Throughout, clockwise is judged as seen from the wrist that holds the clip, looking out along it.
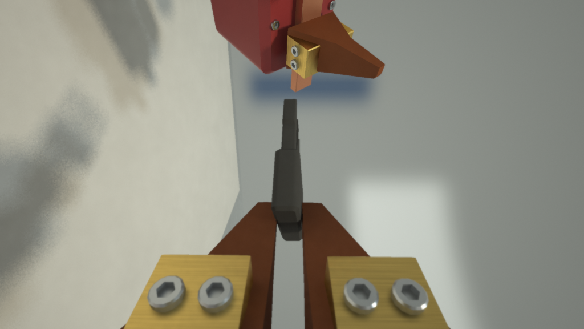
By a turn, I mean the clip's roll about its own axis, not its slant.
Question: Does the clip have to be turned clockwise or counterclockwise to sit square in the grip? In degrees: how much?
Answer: 5 degrees clockwise

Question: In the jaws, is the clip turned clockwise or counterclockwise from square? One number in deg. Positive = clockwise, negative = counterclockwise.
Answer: -5
